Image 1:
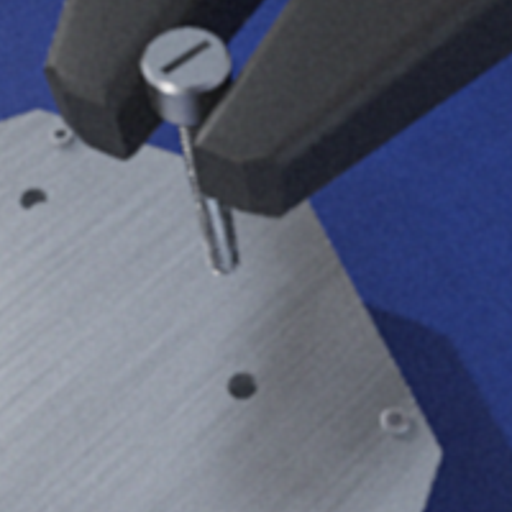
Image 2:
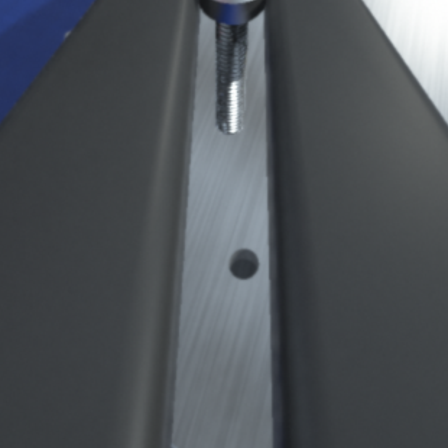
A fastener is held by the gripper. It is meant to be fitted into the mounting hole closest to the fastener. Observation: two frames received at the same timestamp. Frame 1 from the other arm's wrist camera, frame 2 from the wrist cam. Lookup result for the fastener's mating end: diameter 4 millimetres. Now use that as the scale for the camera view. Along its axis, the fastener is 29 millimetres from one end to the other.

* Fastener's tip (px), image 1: (224, 262)
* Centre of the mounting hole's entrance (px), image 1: (242, 385)
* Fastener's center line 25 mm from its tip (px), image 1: (192, 93)
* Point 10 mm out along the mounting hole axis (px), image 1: (236, 359)
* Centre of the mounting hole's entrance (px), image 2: (243, 263)
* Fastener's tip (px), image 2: (229, 123)
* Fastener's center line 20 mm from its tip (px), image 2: (231, 28)
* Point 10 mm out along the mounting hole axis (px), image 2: (244, 237)
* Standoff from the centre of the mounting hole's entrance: 40.4 mm
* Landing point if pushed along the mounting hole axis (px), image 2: (228, 254)
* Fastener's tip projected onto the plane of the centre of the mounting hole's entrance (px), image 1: (251, 399)
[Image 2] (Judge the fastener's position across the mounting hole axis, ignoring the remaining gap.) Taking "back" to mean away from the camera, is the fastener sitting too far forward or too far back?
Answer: too far back
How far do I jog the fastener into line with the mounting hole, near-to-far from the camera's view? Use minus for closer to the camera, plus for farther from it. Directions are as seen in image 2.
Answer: -1.6 mm
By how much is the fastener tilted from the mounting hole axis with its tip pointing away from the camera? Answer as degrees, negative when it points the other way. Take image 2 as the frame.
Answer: 1
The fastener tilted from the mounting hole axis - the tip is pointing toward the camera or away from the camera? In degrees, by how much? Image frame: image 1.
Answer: Toward, 2 degrees
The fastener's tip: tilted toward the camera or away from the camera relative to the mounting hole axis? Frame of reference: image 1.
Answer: Toward
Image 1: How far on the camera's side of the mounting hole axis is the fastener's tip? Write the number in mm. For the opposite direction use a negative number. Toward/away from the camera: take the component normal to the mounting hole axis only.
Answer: 3.0
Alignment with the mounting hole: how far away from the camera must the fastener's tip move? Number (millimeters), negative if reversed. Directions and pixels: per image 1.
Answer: 3.0
